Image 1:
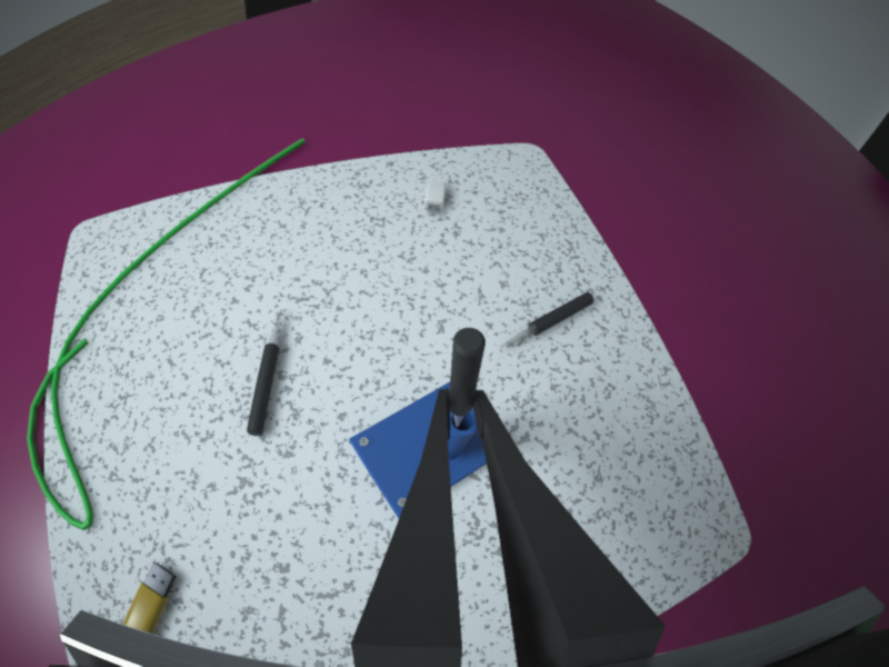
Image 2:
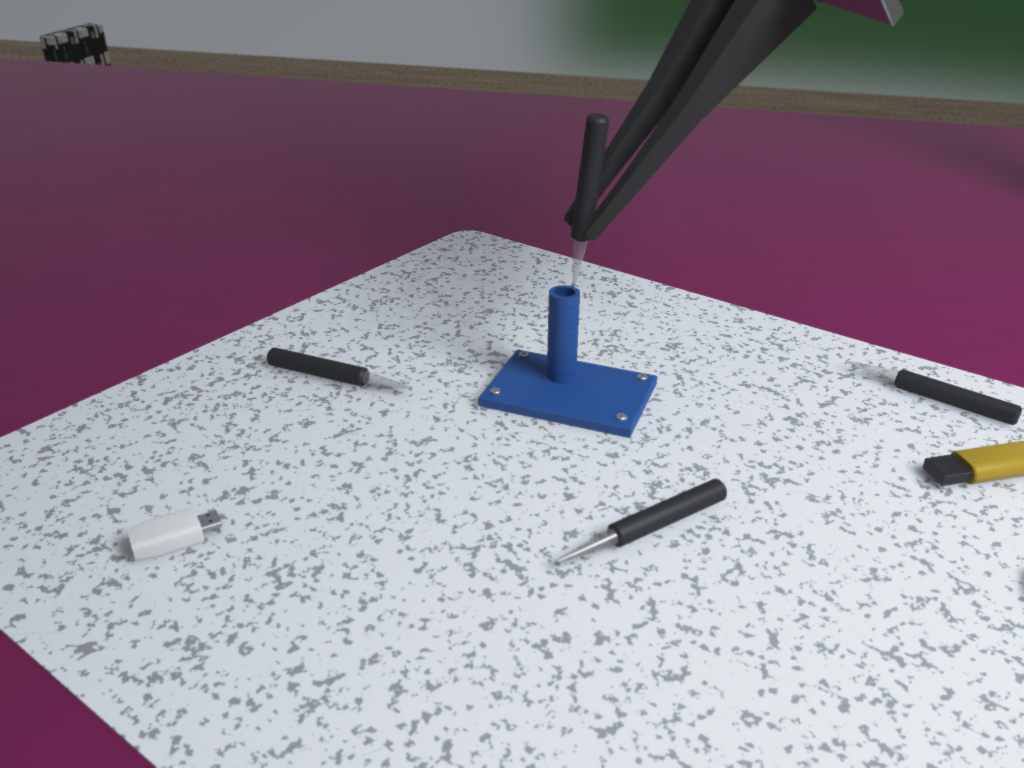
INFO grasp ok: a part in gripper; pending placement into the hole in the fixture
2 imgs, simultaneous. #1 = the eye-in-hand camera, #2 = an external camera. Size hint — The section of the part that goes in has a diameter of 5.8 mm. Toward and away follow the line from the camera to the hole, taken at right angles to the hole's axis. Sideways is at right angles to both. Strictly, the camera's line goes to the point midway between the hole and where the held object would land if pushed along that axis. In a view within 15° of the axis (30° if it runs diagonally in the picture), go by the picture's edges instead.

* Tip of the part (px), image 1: (457, 425)
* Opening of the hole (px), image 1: (462, 420)
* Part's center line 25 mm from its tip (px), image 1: (460, 403)
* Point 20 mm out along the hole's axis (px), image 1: (471, 402)
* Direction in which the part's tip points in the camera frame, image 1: [-0.02, 0.48, 0.88]
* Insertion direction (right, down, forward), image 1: [-0.13, 0.50, 0.86]
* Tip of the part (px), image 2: (573, 288)
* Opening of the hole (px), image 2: (564, 291)
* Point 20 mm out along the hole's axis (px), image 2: (566, 245)
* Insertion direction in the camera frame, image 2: [0.00, 0.86, 0.51]
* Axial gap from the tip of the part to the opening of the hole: 1.6 mm
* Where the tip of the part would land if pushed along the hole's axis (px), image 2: (573, 292)
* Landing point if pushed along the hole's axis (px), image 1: (456, 426)

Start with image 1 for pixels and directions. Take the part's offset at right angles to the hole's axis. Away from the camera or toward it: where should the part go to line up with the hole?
Away from it

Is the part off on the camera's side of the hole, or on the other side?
the camera's side

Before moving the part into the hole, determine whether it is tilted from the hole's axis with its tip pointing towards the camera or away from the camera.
Away

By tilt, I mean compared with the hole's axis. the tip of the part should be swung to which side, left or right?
left

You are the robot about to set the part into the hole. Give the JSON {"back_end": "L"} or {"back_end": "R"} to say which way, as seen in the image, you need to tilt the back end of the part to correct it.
{"back_end": "R"}

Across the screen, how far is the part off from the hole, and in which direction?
0.9 mm to the left

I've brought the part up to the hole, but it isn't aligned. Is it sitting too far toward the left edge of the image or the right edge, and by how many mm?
The left edge, 0.9 mm

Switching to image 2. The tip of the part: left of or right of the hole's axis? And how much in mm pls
3.6 mm right

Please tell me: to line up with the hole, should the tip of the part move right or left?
Left

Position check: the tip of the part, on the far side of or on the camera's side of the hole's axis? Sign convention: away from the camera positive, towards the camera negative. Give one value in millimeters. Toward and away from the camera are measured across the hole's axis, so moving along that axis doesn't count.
-0.1
